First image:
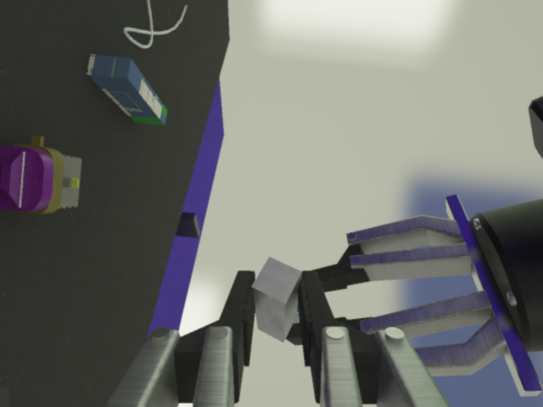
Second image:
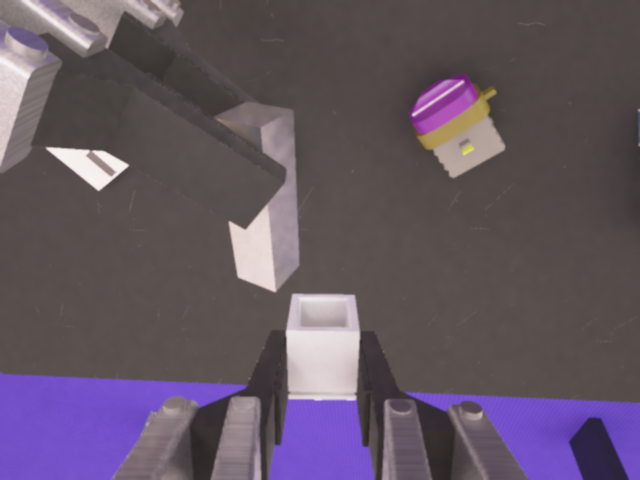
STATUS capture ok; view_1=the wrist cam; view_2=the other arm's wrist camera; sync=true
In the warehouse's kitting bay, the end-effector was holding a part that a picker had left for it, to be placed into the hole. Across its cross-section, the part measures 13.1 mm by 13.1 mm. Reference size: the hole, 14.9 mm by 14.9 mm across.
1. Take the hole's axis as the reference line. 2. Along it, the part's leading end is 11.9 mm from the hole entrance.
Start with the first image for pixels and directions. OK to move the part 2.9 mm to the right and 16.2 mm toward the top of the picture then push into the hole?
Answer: Not yet. Tilt the part's tail end 15 degrees to the left, pivoting on its leading end. Roll it 27 degrees anticlockwise, as seen from its tail end. Then make that move, and push it straight in.
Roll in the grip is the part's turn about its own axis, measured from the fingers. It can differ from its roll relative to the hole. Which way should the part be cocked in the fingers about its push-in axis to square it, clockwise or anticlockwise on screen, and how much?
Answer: anticlockwise, 27°
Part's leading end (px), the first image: [277, 322]
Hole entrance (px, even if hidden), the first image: [288, 297]
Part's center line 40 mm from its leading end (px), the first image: [277, 287]
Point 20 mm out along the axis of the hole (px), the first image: [278, 282]
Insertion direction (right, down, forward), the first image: [0.27, 0.59, 0.76]
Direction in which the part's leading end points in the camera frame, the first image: [0.01, 0.61, 0.79]
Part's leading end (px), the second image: [269, 271]
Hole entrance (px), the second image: [323, 311]
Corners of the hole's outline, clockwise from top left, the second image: [300, 298], [346, 299], [349, 325], [296, 325]
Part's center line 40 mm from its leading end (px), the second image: [256, 143]
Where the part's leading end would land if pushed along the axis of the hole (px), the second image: [270, 305]
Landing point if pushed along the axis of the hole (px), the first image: [283, 330]
